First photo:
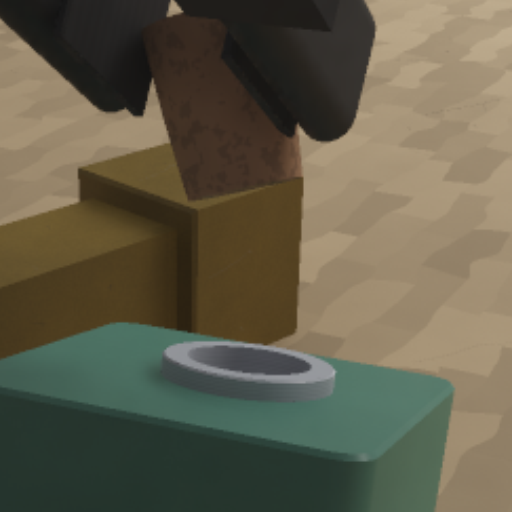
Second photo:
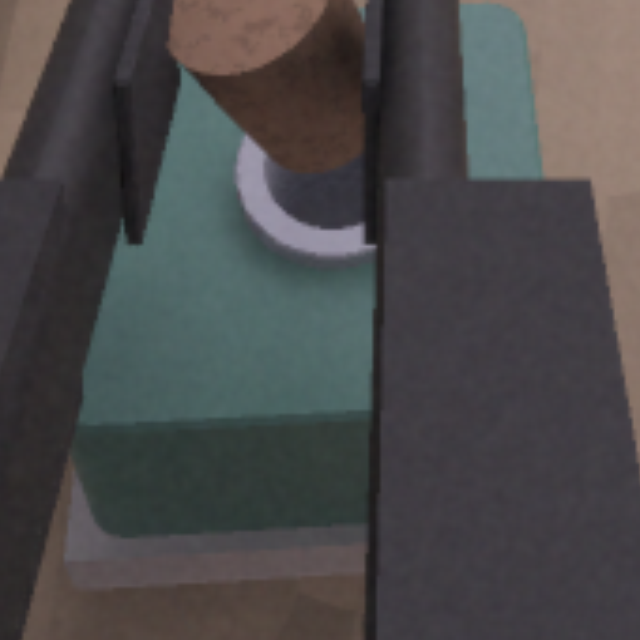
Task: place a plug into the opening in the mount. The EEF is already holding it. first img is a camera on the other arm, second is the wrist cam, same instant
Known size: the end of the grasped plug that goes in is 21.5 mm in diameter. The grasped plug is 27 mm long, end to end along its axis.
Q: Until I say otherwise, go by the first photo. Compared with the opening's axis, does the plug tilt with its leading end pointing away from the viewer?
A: no
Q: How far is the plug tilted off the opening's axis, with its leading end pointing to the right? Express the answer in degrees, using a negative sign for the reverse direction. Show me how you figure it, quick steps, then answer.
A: Leading end at (245, 189)
20 mm back along its center line: (219, 61)
If it were straight, that would be at (259, 58)
The difference has a component of 38.9 px to the left
At about 6.32 px/mm, that's 38.9 / 6.32 = 6.2 mm
Its rear end leans asin(6.2 / 20) = 18° that way, so its leading end points to the right
=> 18
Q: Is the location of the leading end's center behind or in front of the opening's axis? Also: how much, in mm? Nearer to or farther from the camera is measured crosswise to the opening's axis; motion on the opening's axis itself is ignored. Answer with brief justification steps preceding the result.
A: The first photo: leading end at (245, 189), opening at (249, 359)
The second photo: leading end at (325, 109), opening at (335, 163)
Let g be the gap along the axis, d the offset away from the first photo's camera, and s the offset to the right in the first photo
s ≈ -3.7 mm
In the first photo it looks 27.2 mm out along the axis: 0.98 g + 0.2 d = 27.2
In the second photo it looks 7.1 mm out along the axis: 0.52 g + 0.82 d + 0.24 s = 7.1
Solving: g = 29.6 mm, d = -9.0 mm
=> 9.0 mm in front
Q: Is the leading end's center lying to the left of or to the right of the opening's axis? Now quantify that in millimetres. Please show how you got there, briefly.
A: Leading end at (245, 189), opening at (249, 359)
Gap along the axis ≈ 29.6 mm
Pushed straight in, it lands at (226, 368)
Its miss has a component of 21.6 px to the left
Scale that way ≈ 5.78 px/mm
Offset = 21.6 / 5.78 = 3.7 mm
=> 3.7 mm left
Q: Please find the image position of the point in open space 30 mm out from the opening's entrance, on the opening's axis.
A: (268, 184)
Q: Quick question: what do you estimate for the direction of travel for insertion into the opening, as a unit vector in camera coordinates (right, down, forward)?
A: [-0.11, 0.93, 0.36]
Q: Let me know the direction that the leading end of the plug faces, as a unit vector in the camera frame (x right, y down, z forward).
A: [0.20, 0.95, 0.24]
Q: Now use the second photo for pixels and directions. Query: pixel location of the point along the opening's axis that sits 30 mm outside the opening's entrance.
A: (330, 48)
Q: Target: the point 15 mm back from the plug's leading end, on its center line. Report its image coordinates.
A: (282, 47)
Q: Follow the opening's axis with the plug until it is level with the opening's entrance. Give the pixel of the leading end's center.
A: (331, 221)
